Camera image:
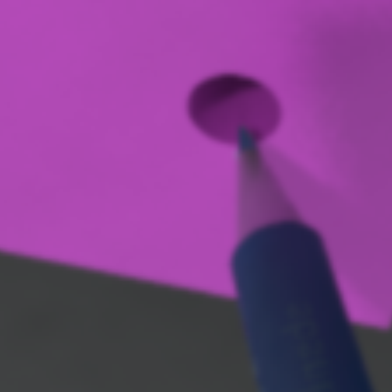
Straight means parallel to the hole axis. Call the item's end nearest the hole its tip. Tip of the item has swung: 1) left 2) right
1
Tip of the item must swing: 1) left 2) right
2
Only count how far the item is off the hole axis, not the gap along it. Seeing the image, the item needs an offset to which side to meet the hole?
The left
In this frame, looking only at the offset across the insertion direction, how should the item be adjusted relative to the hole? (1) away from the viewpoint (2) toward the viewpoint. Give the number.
2
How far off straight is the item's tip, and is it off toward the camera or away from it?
6.2°, away from the camera
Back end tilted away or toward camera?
toward
